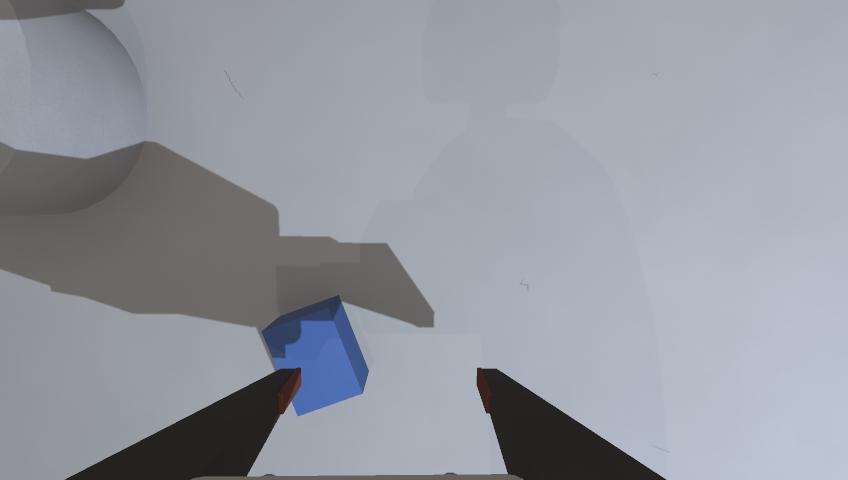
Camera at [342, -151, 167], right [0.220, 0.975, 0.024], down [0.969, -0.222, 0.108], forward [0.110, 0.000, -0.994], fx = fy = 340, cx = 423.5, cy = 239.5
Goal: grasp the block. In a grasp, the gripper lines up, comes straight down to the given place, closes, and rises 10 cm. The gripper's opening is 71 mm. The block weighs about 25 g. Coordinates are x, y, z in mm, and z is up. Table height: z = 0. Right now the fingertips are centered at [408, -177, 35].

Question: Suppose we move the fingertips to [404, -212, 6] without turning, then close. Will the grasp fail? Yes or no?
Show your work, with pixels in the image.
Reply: Open fingertips: [248, 354] and [394, 354]
Their height above the table: 6 mm
Way in: clear.
The fingers overlap it by 15 mm from their tips.
Width at the pads: 35 mm
Once gripped, the pads press on it about 20° from head-on.
Weight: about 25 g
Center of mass: [319, 352], 3 mm horizontally from the middle of where it's gripped
The pads can hold that.
Answer: No

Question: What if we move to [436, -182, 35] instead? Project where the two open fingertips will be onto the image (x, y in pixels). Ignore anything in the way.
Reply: [306, 442] and [477, 441]

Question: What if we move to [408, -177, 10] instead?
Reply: [318, 350] and [467, 350]

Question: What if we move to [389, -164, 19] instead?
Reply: [330, 311] and [489, 312]

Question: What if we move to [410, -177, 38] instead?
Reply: [301, 385] and [479, 385]
